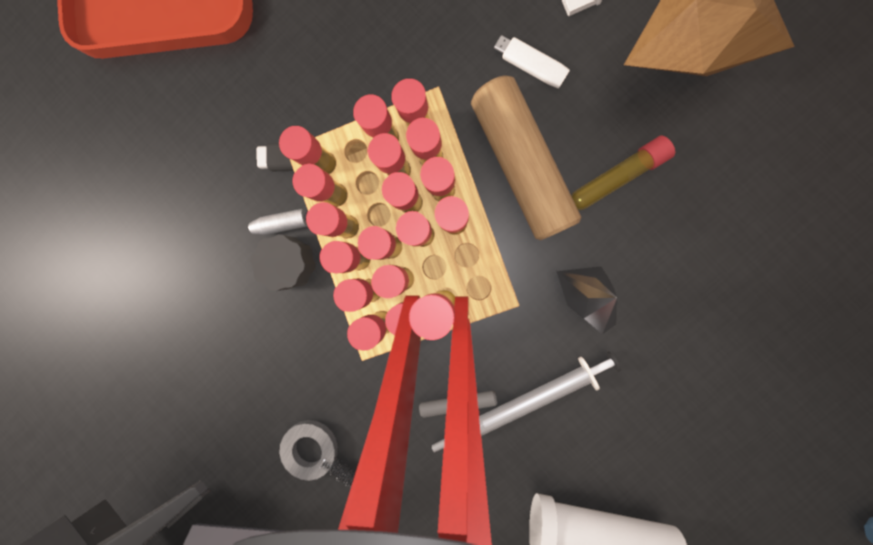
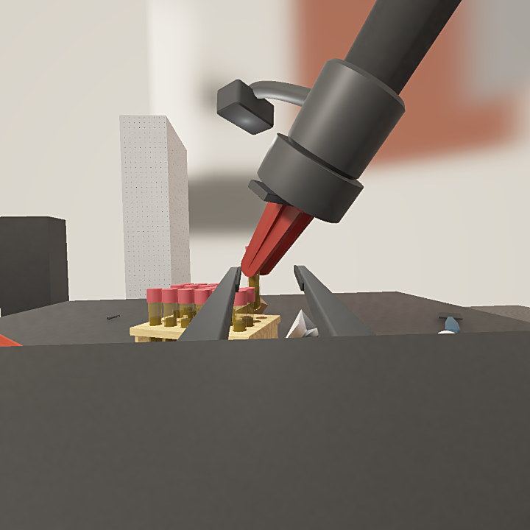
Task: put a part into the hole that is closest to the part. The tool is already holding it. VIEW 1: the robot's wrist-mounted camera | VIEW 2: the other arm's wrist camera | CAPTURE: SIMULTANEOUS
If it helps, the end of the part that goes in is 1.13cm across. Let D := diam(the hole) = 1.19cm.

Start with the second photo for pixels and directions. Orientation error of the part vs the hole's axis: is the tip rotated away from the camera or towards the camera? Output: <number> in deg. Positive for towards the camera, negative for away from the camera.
0

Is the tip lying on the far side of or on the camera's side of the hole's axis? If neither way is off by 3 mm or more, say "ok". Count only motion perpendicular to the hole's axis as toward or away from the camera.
ok

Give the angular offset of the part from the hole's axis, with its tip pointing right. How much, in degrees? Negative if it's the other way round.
1
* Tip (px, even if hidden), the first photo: [445, 301]
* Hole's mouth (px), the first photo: [446, 299]
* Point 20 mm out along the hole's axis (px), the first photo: [443, 303]
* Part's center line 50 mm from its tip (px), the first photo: [434, 314]
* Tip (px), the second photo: [254, 309]
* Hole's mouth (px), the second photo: [255, 321]
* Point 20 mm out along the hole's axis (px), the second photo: [254, 299]
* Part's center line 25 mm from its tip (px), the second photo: [253, 282]
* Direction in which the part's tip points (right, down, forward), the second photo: [0.03, 1.00, 0.03]
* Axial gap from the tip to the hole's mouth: 10.6 mm
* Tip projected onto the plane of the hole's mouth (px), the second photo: [255, 321]
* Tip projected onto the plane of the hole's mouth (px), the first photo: [446, 299]
